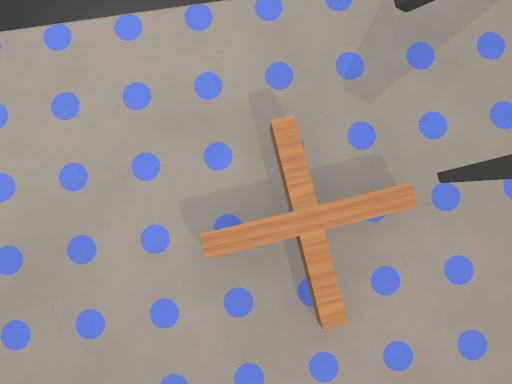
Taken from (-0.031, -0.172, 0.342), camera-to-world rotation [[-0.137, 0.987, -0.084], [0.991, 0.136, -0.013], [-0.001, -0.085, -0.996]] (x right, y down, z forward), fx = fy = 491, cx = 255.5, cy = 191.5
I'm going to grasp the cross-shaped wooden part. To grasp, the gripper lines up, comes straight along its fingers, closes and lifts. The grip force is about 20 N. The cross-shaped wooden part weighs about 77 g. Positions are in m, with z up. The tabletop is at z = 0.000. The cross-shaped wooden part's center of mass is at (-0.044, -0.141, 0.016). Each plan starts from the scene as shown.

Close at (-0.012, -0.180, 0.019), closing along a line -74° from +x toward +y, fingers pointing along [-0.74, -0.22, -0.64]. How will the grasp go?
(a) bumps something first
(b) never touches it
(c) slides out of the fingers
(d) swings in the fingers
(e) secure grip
a

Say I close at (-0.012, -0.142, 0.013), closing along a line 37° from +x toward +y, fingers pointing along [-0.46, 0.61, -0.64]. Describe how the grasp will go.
A finger hits the cross-shaped wooden part on the way in.

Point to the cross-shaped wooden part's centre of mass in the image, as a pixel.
(306, 221)
